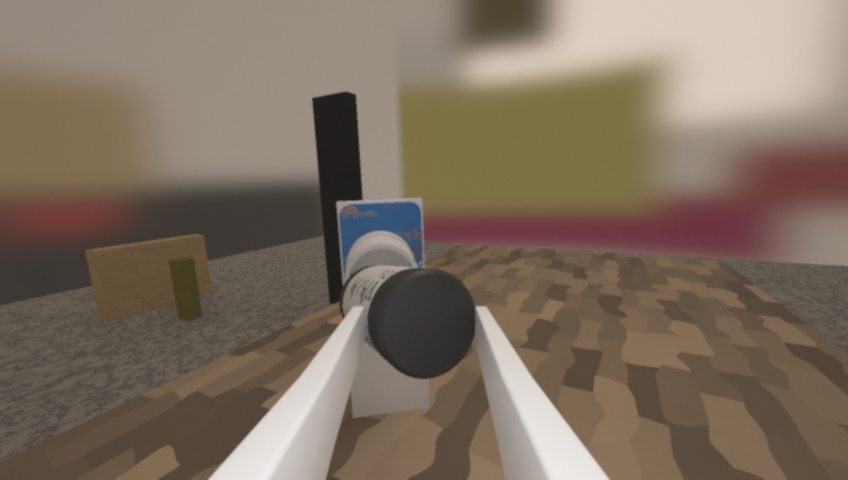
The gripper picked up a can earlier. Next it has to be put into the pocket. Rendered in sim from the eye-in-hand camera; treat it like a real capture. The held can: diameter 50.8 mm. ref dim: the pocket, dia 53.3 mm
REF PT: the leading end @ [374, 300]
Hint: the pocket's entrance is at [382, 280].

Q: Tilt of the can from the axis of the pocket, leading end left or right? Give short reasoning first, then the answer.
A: Leading end at [374, 300]
50 mm back along its center line: [396, 309]
If it were straight, that would be at [374, 328]
The difference has a component of 23.3 px right
At about 1.71 px/mm, that's 23.3 / 1.71 = 13.6 mm
Its rear end leans asin(13.6 / 50) = 16° that way, so its leading end points left
Final answer: left
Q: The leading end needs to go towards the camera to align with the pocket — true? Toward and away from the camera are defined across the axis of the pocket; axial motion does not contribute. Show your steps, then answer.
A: Leading end at [374, 300], pocket at [382, 280]
Gap along the axis ≈ 27.9 mm
Pushed straight in, it lands at [373, 288]
Its miss has a component of 7.0 px away from the camera
Scale that way ≈ 1.19 px/mm
Offset = 7.0 / 1.19 = 5.9 mm
Final answer: yes
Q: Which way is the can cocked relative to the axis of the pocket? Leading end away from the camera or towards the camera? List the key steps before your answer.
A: Leading end at [374, 300]
50 mm back along its center line: [396, 309]
If it were straight, that would be at [374, 328]
The difference has a component of 15.2 px towards the camera
At about 1.61 px/mm, that's 15.2 / 1.61 = 9.4 mm
Its rear end leans asin(9.4 / 50) = 11° that way, so its leading end points away from the camera
Final answer: away
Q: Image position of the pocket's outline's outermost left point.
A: [348, 283]
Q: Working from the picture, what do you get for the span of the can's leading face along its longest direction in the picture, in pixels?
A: 66
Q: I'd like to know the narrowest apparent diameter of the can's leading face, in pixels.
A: 61
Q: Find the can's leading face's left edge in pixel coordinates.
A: [341, 303]
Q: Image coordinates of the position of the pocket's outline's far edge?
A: [384, 312]
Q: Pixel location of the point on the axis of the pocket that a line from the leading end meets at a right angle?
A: [383, 291]
